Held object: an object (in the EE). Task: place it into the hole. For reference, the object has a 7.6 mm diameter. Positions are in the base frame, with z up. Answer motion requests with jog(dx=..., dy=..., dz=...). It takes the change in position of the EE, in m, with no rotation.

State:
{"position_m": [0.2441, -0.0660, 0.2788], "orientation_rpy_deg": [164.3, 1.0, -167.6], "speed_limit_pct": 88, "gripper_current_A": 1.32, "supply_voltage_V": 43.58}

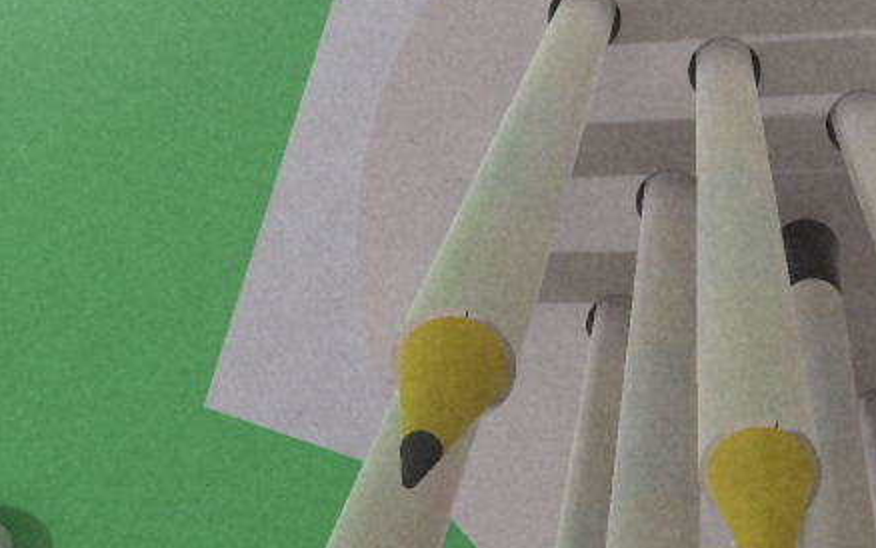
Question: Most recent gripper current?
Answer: 1.32 A
